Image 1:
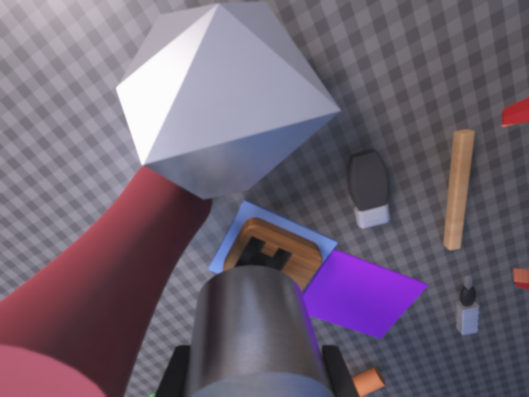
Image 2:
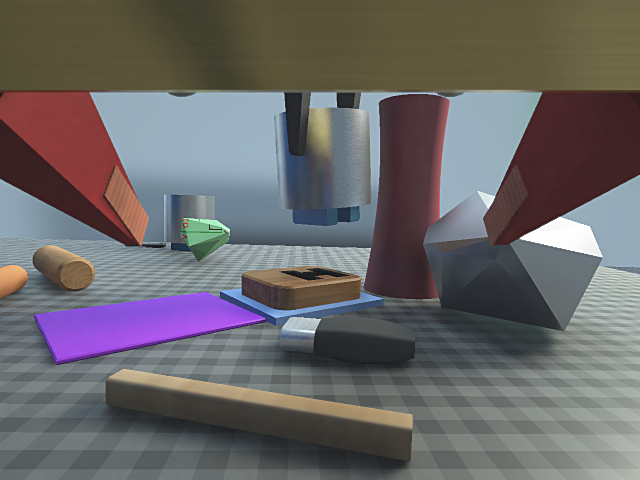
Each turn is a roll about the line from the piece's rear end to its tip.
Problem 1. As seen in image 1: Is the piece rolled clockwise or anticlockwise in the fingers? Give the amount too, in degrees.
clockwise, 19°
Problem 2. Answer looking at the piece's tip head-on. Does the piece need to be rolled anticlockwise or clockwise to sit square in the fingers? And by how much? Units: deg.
clockwise, 19°
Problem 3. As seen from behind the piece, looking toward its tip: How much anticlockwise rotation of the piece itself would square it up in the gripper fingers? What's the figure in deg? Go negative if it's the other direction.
19
